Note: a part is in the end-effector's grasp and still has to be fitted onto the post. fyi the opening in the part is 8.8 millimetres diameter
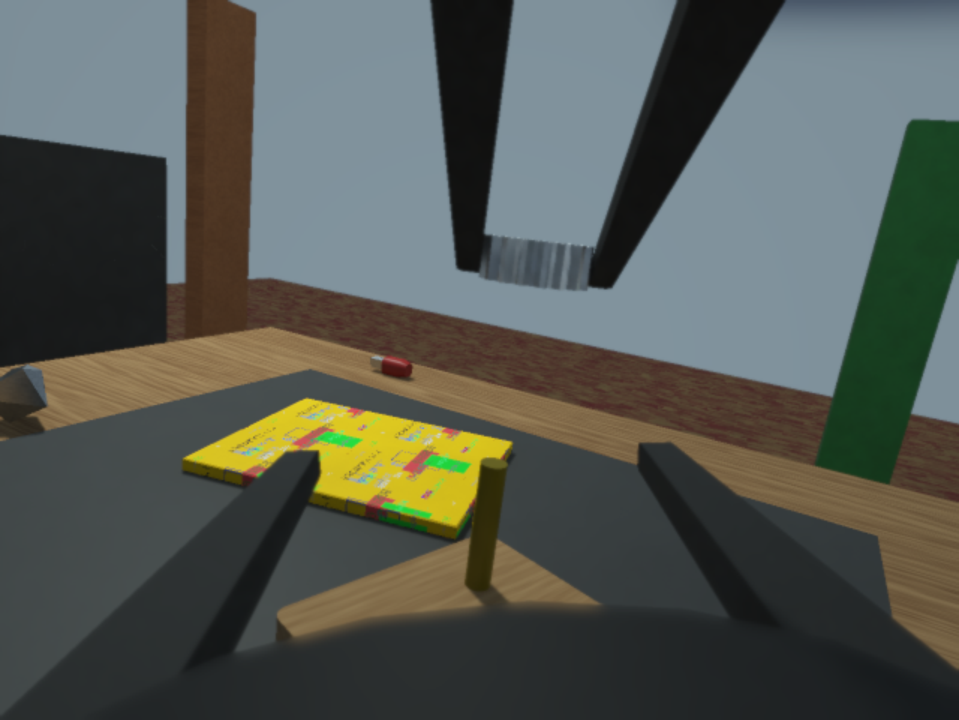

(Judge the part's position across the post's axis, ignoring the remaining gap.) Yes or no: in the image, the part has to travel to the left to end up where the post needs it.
Yes
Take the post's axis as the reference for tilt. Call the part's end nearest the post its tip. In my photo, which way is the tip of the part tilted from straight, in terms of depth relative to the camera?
Toward the camera
